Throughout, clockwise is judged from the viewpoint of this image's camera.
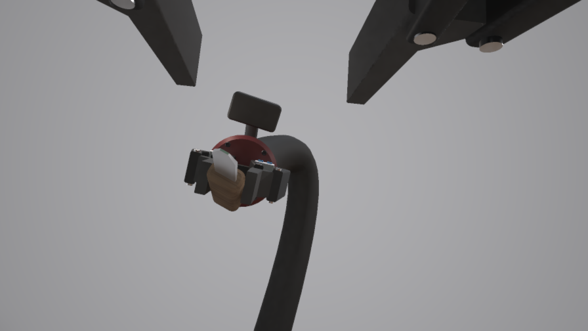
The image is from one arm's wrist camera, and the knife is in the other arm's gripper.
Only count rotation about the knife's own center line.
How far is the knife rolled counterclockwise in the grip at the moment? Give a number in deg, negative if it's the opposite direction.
-17

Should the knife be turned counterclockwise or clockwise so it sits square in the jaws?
counterclockwise
